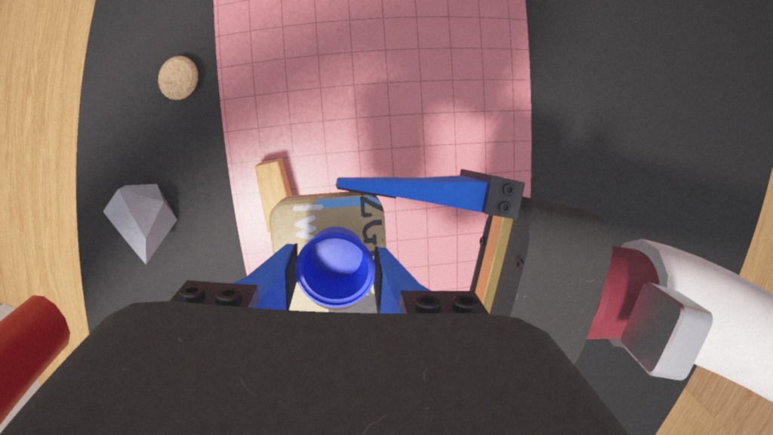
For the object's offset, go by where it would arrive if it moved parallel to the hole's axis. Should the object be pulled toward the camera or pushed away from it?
pushed

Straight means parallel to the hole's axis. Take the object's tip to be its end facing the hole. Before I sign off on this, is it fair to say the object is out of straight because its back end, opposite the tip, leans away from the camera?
Yes

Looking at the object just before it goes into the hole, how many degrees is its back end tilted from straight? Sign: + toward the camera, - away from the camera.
-4°

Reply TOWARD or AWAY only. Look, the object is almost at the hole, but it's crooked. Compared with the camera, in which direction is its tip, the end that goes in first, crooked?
TOWARD
